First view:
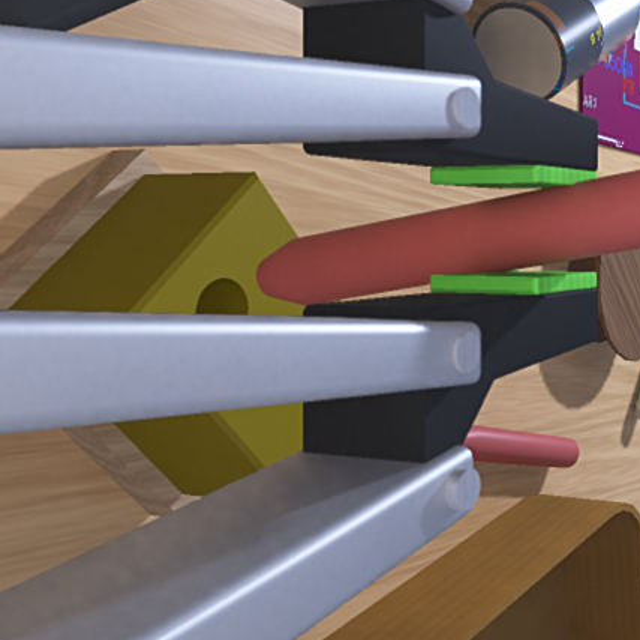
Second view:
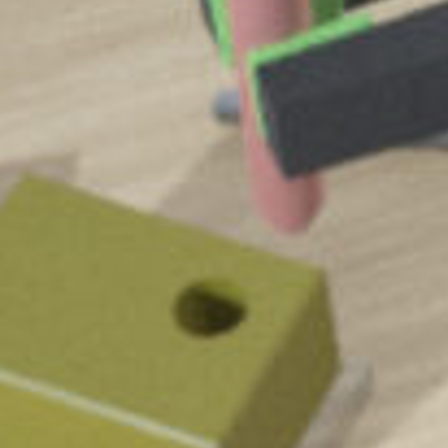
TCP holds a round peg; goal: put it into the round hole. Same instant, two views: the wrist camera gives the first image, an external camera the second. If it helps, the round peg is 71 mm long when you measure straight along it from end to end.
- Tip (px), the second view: [291, 216]

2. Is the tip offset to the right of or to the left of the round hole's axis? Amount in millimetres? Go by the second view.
Right, 14.5 mm

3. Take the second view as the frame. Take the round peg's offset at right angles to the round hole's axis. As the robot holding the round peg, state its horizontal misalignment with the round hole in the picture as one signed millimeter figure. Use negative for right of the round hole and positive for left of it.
-14.5 mm
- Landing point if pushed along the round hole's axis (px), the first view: [158, 275]

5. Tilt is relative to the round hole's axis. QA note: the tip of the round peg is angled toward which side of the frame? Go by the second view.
Left

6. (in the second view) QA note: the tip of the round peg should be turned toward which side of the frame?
Right
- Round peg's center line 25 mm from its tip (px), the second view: [282, 131]
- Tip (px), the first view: [271, 277]
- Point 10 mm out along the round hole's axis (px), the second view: [202, 269]
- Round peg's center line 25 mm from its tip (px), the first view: [401, 253]
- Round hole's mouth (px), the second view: [210, 307]
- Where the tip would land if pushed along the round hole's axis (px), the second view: [307, 309]
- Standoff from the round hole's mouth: 23.9 mm
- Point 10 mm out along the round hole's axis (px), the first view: [266, 312]
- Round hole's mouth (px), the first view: [222, 311]

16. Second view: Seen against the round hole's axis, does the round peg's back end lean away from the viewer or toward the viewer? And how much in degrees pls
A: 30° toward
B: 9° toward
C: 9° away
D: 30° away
B

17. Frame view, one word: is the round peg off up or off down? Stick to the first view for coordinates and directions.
up
